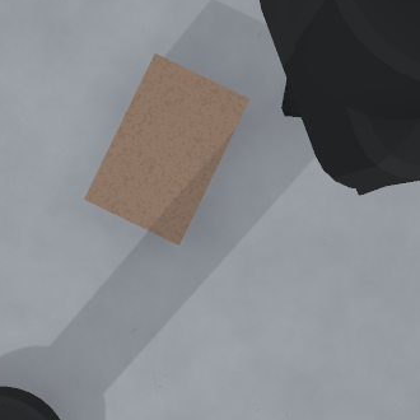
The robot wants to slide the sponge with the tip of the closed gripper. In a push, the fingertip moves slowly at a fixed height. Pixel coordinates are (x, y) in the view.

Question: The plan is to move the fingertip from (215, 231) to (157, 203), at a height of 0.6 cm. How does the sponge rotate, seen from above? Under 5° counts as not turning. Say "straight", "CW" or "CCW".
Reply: CW
